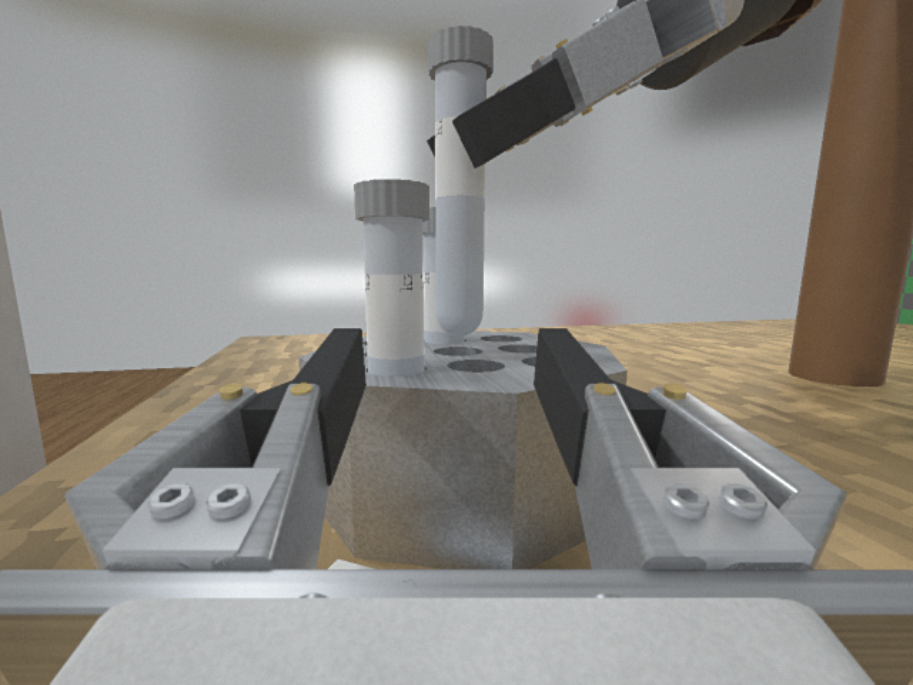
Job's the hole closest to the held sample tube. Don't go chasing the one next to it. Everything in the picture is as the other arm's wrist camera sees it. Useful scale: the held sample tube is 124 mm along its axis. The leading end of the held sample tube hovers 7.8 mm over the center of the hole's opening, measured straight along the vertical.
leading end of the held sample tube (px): (459, 335)
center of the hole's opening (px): (457, 351)
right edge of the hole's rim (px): (482, 351)
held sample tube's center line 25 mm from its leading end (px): (459, 281)
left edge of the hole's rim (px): (433, 351)
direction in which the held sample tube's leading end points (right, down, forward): [0.00, 0.98, 0.19]
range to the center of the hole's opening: 21.3 cm
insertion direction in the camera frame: [0.00, 0.98, 0.19]
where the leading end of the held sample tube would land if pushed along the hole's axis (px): (459, 352)
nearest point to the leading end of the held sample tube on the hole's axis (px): (458, 335)
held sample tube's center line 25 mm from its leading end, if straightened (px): (459, 281)
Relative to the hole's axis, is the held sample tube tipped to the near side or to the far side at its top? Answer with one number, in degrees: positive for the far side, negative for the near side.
0
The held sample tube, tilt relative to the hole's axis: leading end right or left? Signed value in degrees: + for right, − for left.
0
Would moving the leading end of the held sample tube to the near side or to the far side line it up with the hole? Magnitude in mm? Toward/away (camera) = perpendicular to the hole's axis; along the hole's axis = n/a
Unclear from this view: probably between 3.0 mm to the near side and 13.0 mm to the far side. A closer look or another angle would help.
